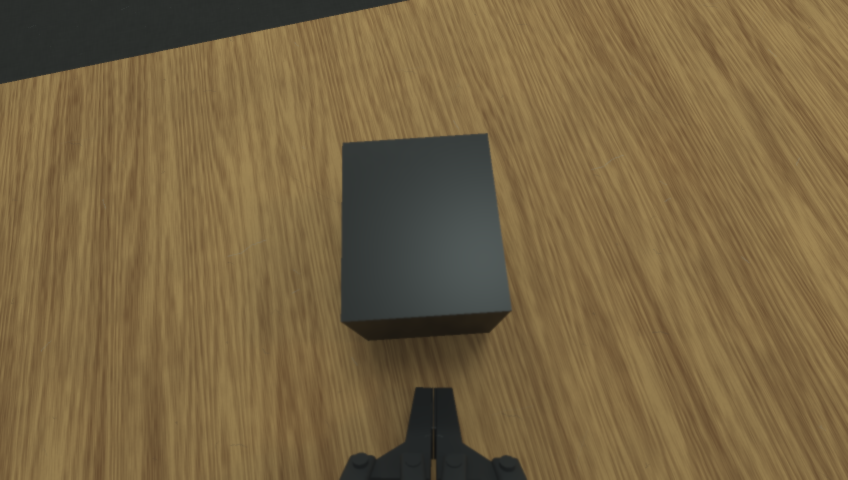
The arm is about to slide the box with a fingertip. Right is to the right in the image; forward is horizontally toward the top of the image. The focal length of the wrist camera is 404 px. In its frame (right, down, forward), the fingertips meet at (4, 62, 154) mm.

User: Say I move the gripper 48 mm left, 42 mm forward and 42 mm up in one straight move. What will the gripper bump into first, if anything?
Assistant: The box
